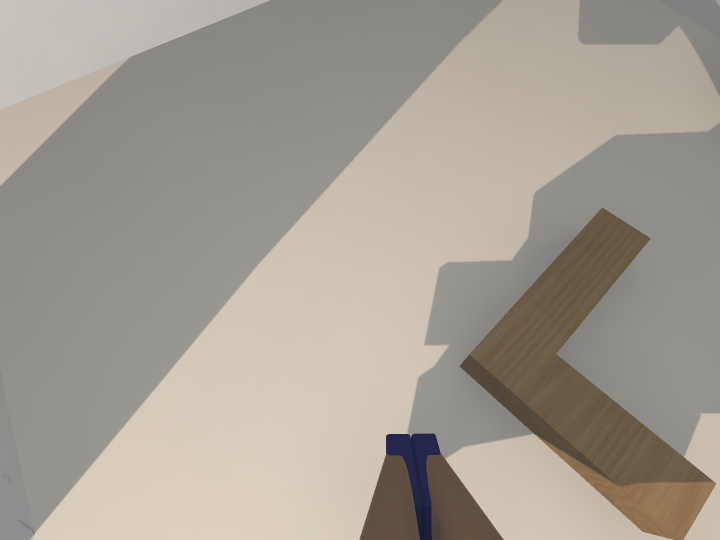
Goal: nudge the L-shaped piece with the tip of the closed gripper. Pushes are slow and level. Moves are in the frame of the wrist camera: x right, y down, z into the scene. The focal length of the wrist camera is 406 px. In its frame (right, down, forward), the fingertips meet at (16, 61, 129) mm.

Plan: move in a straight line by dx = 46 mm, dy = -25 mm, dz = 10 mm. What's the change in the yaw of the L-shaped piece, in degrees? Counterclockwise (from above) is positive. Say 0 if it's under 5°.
0

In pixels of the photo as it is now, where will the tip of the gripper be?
(540, 375)

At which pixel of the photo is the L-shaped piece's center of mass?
(570, 352)

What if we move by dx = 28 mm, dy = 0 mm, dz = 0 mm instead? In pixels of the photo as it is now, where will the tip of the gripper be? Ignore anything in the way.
(499, 461)

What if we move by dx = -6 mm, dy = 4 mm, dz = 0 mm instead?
(392, 473)
